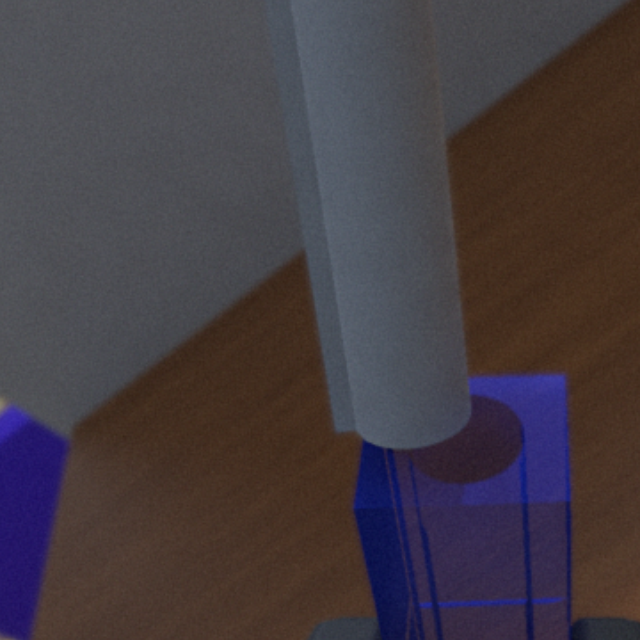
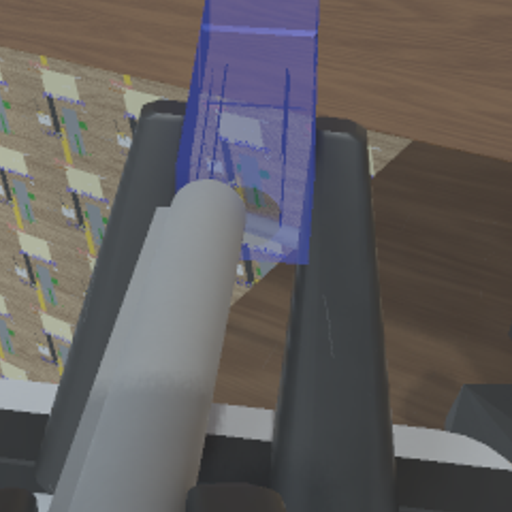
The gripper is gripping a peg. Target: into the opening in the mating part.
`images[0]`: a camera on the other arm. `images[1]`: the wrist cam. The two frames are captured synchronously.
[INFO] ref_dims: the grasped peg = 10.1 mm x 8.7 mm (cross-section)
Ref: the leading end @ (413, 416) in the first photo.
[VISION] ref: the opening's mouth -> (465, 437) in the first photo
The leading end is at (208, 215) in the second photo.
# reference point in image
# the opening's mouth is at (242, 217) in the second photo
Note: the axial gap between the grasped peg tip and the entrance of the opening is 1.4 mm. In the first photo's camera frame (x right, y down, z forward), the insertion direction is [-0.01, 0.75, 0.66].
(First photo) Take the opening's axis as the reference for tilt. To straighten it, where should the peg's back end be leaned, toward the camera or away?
It should be leaned toward the camera.

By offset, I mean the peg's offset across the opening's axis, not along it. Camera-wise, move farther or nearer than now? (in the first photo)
Nearer

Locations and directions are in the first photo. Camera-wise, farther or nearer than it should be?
Farther

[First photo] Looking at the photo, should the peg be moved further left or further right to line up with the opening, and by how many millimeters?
Further right, 3.7 mm

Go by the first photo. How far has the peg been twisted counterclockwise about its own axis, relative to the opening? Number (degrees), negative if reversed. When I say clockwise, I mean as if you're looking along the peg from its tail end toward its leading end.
6

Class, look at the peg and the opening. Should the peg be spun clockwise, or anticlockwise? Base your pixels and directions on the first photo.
clockwise
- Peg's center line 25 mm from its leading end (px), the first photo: (372, 89)
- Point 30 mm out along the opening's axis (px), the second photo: (222, 419)
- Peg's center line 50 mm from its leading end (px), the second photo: (138, 481)
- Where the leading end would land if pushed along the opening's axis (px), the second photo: (209, 207)
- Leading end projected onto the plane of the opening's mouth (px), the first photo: (415, 428)

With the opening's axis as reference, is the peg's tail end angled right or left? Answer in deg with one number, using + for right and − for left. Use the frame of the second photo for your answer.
-3

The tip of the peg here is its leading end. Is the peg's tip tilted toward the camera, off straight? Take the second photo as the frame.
No.
